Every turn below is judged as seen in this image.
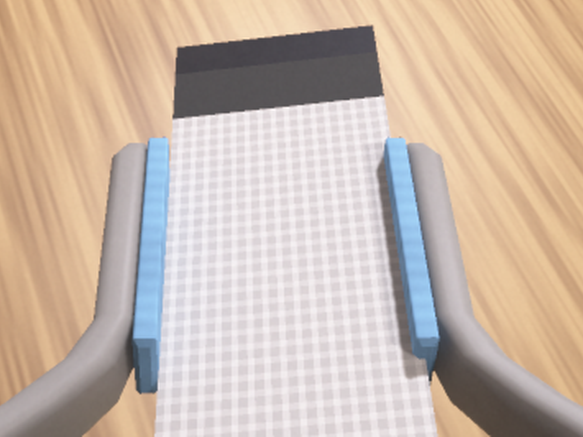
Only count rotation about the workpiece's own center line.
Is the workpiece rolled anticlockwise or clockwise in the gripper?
anticlockwise
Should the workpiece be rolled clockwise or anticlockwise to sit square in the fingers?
clockwise
